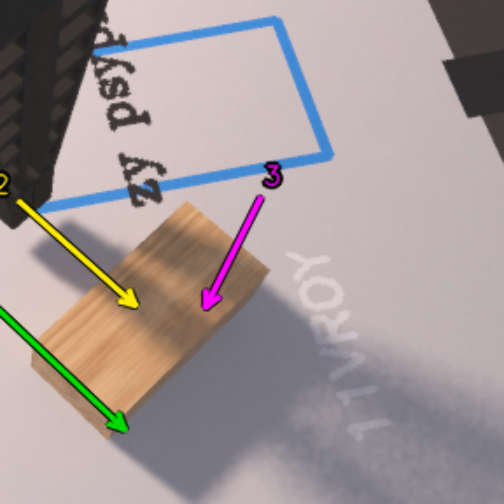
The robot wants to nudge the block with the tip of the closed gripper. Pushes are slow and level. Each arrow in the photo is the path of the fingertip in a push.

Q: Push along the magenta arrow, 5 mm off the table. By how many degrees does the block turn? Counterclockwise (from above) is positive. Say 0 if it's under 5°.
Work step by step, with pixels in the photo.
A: The push goes from (260, 198) to (205, 306).
In the photo, it goes mostly down.
The center of mass is at (147, 319). Projected to the push's height, it's at (145, 325).
The push's line passes right of the center of mass.
Pushing down, right of the center of mass, turns it clockwise.
Answer: -9
